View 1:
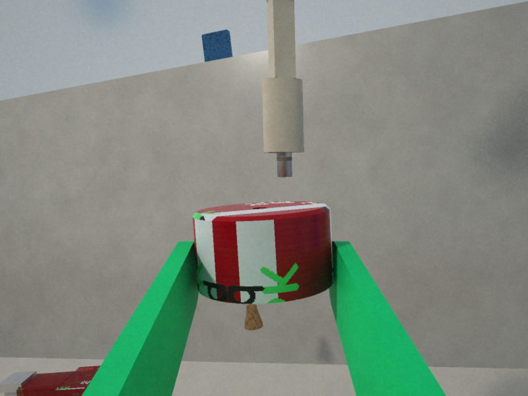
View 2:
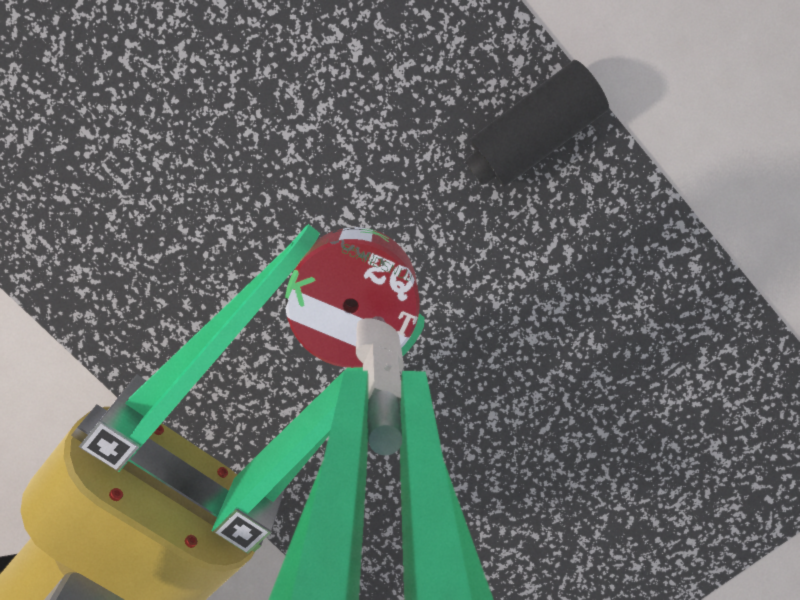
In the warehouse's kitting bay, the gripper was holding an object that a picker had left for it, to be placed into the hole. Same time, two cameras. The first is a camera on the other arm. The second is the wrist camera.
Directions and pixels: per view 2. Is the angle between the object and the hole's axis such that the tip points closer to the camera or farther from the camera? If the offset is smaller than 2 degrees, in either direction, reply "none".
none
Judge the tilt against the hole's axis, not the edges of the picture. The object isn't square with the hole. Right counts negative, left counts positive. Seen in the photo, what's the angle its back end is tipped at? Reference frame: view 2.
-2.1°
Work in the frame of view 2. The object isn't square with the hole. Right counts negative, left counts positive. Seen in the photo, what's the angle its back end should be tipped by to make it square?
2.1°
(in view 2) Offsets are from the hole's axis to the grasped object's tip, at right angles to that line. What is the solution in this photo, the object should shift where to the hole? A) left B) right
A
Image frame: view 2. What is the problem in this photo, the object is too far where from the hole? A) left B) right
B
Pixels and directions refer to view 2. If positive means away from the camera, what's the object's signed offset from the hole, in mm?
+1.7 mm
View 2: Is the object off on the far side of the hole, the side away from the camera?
Yes
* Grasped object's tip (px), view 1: (284, 177)
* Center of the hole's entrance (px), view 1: (260, 208)
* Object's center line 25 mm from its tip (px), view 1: (282, 96)
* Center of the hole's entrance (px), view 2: (350, 306)
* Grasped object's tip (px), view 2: (377, 323)
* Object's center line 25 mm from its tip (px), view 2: (379, 351)
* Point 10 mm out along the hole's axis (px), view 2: (349, 315)
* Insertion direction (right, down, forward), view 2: [-0.02, -0.27, 0.96]
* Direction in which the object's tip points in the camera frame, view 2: [-0.05, -0.27, 0.96]
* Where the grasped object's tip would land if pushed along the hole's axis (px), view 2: (378, 314)
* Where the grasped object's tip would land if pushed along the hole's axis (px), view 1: (286, 205)
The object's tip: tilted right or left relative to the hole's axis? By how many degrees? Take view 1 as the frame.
1.6 degrees left
